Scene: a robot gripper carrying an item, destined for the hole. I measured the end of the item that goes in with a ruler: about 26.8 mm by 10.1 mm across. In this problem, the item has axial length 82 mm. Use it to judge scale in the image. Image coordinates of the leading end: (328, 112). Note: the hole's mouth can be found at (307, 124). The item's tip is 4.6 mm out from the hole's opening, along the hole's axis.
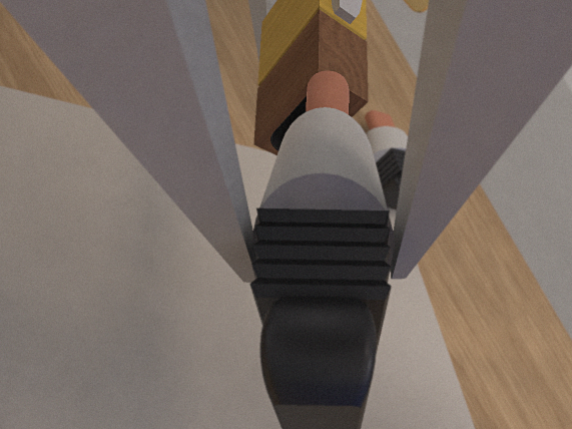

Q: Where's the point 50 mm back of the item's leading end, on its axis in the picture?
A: (323, 286)

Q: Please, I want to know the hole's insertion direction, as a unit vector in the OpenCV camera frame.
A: [0.00, -0.94, 0.34]

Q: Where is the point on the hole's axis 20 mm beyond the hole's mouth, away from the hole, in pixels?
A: (306, 185)

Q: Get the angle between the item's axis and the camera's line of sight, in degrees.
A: 45°

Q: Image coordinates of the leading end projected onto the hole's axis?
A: (307, 138)

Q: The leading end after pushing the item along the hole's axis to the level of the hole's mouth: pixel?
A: (328, 98)

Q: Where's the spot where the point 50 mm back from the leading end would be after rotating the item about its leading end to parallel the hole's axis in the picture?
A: (326, 289)

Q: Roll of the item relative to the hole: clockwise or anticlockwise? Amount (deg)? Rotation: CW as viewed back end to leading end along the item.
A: anticlockwise, 36°

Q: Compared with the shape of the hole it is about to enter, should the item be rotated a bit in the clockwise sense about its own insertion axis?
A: Yes

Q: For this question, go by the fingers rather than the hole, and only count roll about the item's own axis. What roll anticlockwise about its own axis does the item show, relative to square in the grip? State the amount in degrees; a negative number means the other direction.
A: 0

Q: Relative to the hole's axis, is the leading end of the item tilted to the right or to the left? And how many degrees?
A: right, 1°

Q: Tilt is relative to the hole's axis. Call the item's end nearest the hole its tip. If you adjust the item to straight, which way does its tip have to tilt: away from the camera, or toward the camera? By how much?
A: Toward the camera, 2 degrees

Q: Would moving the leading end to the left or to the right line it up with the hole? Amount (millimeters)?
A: left, 5.3 mm

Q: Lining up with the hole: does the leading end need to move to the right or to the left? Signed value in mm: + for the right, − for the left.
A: -5.3

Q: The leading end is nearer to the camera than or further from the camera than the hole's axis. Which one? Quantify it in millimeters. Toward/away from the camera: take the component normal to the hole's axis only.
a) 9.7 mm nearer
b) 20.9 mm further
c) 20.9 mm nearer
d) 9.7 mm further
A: a

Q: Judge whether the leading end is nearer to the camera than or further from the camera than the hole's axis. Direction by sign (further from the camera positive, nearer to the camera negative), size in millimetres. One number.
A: -9.7
